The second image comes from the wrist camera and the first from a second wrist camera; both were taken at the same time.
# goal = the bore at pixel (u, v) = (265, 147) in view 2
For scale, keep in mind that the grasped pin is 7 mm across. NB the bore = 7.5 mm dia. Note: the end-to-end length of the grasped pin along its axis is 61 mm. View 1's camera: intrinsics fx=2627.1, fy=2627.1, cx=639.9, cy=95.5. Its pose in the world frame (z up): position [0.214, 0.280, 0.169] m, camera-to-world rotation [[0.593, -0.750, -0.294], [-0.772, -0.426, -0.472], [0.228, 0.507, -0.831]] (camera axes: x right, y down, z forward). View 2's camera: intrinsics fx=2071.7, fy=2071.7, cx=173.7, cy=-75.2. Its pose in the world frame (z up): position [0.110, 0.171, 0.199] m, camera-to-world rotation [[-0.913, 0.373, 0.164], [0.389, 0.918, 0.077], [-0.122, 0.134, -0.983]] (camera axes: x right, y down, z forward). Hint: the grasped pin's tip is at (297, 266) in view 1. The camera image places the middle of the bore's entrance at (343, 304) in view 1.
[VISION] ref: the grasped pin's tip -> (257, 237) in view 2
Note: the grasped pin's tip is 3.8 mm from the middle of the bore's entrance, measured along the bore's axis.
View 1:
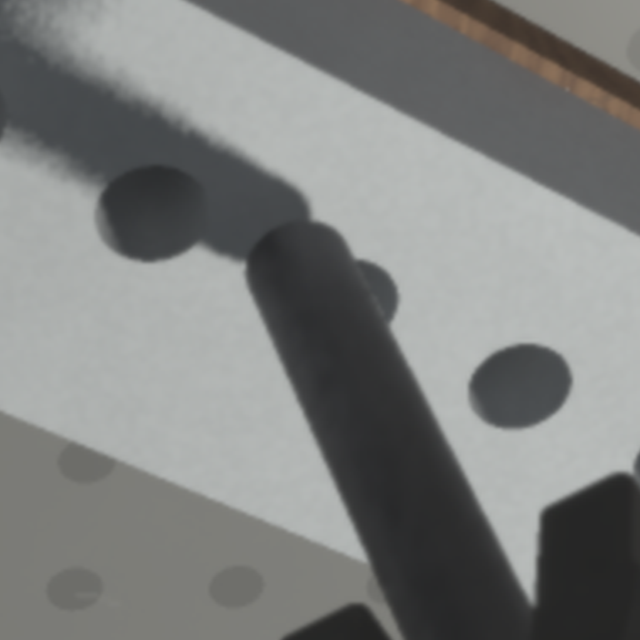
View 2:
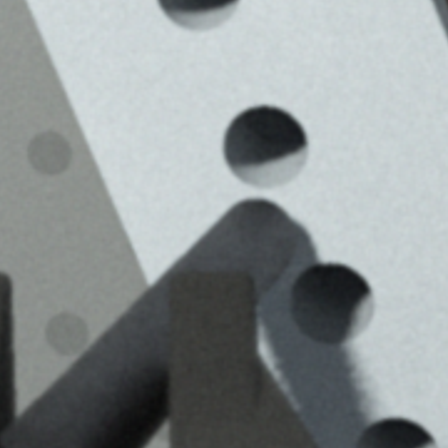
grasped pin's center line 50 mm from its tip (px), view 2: (91, 423)
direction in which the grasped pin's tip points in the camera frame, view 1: [-0.35, -0.47, 0.81]
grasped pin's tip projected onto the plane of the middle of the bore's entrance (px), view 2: (261, 225)
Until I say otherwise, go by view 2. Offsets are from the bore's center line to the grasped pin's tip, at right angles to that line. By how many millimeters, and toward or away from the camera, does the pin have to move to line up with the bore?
7 mm toward the camera.
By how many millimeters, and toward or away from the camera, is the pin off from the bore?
7 mm away from the camera.
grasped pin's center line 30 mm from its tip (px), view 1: (432, 548)
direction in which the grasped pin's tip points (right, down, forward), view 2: [0.24, -0.08, 0.97]
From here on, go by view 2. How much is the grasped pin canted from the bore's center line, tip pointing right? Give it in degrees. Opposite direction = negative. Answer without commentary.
8
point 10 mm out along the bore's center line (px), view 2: (255, 176)
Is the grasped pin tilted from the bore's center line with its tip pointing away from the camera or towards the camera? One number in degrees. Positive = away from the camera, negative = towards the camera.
1
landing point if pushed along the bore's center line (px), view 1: (290, 233)
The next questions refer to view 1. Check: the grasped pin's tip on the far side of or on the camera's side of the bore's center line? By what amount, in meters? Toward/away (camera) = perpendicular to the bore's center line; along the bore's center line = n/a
camera's side, 0.007 m
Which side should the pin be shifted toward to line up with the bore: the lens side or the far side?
the far side
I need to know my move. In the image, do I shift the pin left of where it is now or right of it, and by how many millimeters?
Right of it, 2 mm
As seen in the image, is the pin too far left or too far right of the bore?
Too far left
